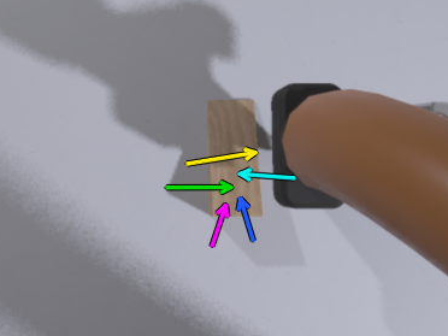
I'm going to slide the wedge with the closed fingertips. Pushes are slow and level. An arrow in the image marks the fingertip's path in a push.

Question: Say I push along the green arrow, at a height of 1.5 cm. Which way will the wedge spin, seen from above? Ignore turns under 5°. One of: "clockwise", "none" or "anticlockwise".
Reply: anticlockwise

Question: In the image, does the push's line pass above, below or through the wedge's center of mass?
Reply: Below it

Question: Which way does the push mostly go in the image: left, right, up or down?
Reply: right

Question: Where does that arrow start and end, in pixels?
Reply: From (167, 187) to (231, 187)
